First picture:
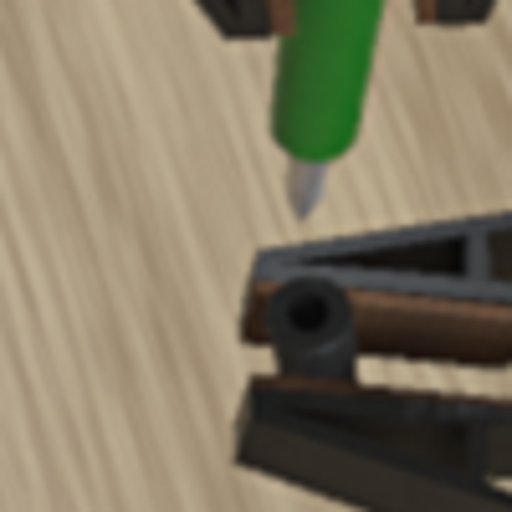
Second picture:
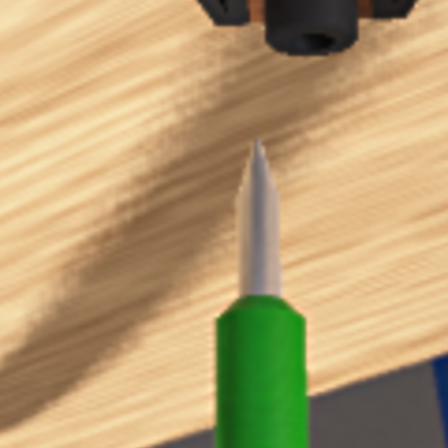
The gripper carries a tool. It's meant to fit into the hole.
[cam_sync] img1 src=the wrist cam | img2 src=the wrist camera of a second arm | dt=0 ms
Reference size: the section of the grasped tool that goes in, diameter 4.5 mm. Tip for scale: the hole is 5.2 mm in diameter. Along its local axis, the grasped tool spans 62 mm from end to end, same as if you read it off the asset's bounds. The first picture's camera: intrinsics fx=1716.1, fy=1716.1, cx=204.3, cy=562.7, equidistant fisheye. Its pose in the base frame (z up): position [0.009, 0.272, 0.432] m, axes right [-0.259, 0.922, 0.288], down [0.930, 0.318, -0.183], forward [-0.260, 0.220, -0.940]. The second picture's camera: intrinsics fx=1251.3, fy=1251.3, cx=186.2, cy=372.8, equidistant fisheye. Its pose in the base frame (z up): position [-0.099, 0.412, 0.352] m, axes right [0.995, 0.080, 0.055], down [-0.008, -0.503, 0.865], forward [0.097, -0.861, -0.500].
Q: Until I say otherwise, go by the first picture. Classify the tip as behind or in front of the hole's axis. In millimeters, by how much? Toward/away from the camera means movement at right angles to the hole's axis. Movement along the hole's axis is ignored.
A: Behind, 6.4 mm
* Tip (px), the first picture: (299, 219)
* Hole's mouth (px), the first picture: (308, 312)
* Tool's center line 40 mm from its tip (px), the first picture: (331, 12)
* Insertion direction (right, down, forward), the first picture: [0.12, 0.30, 0.95]
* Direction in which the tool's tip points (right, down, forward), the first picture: [-0.02, 0.30, 0.95]
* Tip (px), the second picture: (257, 140)
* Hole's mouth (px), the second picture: (312, 42)
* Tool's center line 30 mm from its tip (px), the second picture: (261, 413)
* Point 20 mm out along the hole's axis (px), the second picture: (319, 219)
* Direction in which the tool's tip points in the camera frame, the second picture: [0.00, -0.97, 0.24]
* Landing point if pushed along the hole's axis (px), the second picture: (254, 46)
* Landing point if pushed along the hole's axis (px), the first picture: (306, 264)
